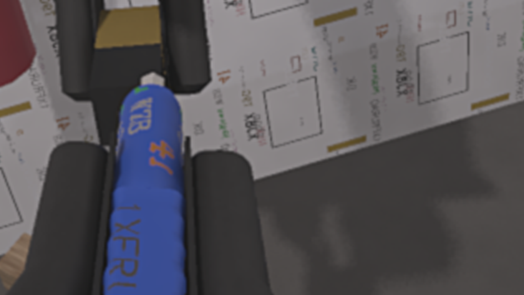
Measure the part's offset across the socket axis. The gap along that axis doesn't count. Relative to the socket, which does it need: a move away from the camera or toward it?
away
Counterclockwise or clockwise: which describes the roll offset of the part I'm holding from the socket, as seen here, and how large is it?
Clockwise, 8.3°.
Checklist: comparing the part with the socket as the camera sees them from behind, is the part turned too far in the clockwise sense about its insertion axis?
Yes
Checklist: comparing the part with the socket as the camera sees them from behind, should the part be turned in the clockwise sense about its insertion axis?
No
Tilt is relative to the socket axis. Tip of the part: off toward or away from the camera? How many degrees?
Away, 6.9°
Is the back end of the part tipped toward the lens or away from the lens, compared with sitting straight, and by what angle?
Toward the lens, 6.9°
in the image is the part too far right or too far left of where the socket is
too far right
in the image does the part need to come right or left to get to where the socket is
left
